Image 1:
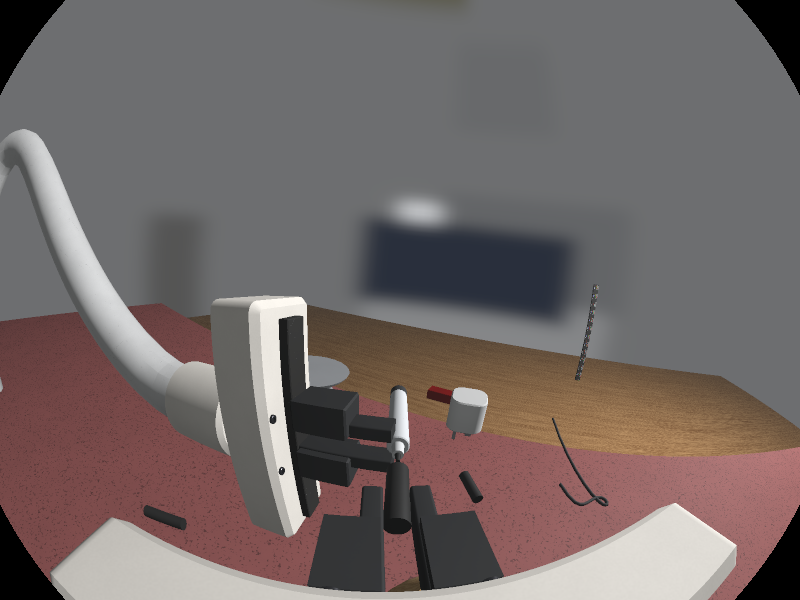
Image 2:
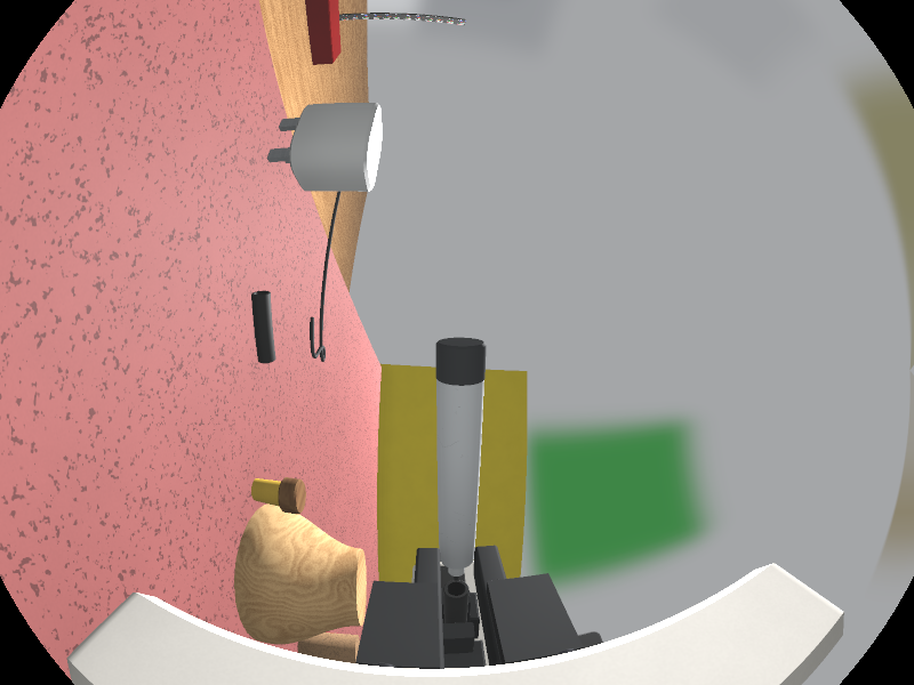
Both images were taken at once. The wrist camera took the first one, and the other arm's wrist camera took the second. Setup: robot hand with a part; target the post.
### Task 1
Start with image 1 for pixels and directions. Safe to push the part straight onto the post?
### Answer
Yes. It's lined up and straight, so slide it straight on.
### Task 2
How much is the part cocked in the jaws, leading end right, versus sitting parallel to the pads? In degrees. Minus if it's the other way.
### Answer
4
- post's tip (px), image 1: (397, 461)
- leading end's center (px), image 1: (397, 469)
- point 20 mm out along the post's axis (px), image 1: (397, 486)
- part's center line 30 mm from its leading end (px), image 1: (397, 514)
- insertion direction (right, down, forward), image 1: [0.00, -0.06, 1.00]
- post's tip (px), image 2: (456, 578)
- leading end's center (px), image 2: (456, 588)
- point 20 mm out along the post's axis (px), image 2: (455, 603)
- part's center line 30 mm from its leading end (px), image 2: (455, 621)
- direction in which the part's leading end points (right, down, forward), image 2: [0.01, -0.98, -0.19]
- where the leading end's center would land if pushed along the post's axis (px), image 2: (456, 578)
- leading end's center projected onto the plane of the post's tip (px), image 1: (397, 461)
